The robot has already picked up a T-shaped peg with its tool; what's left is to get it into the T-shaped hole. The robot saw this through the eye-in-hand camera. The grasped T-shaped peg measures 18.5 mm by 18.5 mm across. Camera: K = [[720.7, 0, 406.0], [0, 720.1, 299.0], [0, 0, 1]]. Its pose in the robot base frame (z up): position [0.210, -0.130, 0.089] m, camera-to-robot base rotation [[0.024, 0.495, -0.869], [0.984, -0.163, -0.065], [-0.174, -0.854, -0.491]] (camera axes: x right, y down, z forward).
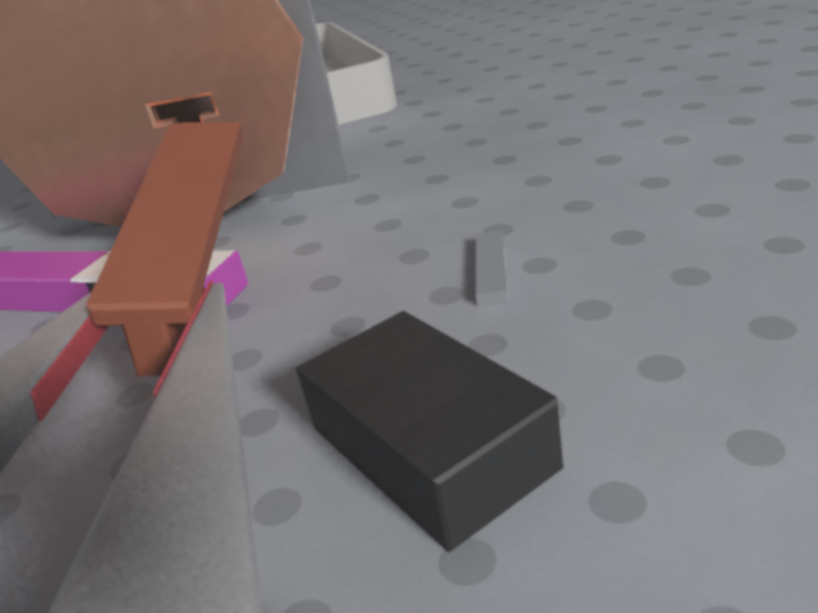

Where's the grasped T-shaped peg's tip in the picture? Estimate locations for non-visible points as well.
[211, 152]

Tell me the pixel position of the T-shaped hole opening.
[189, 131]

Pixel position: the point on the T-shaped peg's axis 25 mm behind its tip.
[195, 199]

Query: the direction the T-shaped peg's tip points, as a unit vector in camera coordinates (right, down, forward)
[-0.06, -0.62, 0.78]

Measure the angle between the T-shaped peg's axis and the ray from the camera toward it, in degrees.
29

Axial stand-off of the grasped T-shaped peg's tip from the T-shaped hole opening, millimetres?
28.2 mm

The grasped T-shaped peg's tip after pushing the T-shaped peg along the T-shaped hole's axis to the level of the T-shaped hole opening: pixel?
[230, 123]

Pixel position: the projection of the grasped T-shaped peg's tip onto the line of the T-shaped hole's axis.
[165, 161]

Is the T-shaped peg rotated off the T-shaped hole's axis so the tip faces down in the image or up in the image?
Up

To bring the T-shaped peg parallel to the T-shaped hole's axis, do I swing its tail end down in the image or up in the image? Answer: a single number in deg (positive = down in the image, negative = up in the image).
-9

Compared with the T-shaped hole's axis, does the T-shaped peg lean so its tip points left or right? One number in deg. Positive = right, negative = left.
-2

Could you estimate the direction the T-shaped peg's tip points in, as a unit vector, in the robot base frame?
[-0.99, -0.01, 0.15]

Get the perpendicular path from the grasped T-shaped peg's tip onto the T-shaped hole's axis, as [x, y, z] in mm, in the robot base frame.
[0.0, -13.2, 0.0]

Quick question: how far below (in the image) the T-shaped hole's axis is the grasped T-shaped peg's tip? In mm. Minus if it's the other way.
-2.3

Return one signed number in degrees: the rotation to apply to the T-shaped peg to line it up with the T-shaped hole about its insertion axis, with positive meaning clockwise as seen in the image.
-11

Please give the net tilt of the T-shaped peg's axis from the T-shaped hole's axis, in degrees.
9
